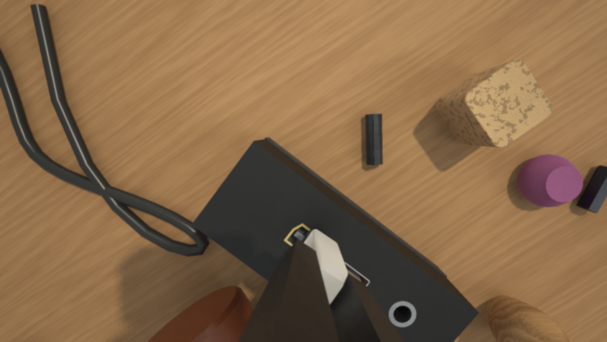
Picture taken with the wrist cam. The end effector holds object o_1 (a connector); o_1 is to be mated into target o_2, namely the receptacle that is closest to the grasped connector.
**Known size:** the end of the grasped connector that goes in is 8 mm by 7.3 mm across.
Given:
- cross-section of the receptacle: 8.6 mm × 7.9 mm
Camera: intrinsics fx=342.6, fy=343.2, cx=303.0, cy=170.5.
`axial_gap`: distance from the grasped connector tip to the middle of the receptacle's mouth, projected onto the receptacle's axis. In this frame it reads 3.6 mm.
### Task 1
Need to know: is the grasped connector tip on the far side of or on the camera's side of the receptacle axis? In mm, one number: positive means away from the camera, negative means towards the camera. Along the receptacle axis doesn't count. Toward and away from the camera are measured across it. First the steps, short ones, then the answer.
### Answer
Tip at x=315, y=239, receptacle at x=302, y=238
Gap along the axis ≈ 3.6 mm
Pushed straight in, it lands at x=315, y=236
Its miss has a component of 2.2 px towards the camera
Scale that way ≈ 2.57 px/mm
Offset = 2.2 / 2.57 = 0.9 mm
So: -0.9

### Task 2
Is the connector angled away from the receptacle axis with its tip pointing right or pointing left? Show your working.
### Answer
Tip at x=315, y=239
20 mm back along its center line: x=317, y=257
If it were straight, that would be at x=315, y=259
The difference has a component of 1.8 px right
At about 3.22 px/mm, that's 1.8 / 3.22 = 0.6 mm
Its tail end leans asin(0.6 / 20) = 2° that way, so its tip points left
So: left

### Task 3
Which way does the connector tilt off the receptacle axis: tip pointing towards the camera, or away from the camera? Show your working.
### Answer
Tip at x=315, y=239
20 mm back along its center line: x=317, y=257
If it were straight, that would be at x=315, y=259
The difference has a component of 2.4 px towards the camera
At about 3.11 px/mm, that's 2.4 / 3.11 = 0.8 mm
Its tail end leans asin(0.8 / 20) = 2° that way, so its tip points away from the camera
So: away

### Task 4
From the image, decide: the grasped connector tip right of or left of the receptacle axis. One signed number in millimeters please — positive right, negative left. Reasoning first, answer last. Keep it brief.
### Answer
Tip at x=315, y=239, receptacle at x=302, y=238
Gap along the axis ≈ 3.6 mm
Pushed straight in, it lands at x=315, y=236
Its miss has a component of 12.9 px right
Scale that way ≈ 2.64 px/mm
Offset = 12.9 / 2.64 = 4.9 mm
So: 4.9
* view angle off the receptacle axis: 18 degrees
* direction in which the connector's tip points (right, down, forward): [-0.01, -0.07, 1.00]
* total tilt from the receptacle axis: 3 degrees
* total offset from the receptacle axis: 5.0 mm
